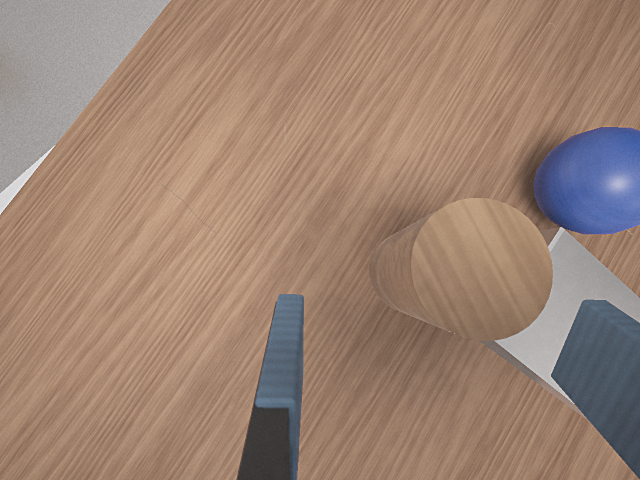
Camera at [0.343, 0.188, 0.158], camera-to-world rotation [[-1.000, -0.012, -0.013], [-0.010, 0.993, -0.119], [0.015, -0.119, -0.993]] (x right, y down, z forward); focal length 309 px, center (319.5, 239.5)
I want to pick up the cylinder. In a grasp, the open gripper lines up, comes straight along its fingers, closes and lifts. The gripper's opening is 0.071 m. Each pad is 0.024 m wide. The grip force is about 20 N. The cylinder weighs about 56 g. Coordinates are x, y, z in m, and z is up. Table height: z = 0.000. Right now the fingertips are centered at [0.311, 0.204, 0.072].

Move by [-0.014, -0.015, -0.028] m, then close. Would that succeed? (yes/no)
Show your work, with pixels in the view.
Open fingertips: [345, 280] and [537, 284]
Their height above the table: 0.044 m
Way in: clear.
The fingers overlap it by 0.029 m from their tips.
Width at the pads: 0.041 m
Once gripped, the pads press on it head-on.
Weight: about 56 g
Center of mass: [436, 270]
The pads can hold that.
Answer: yes
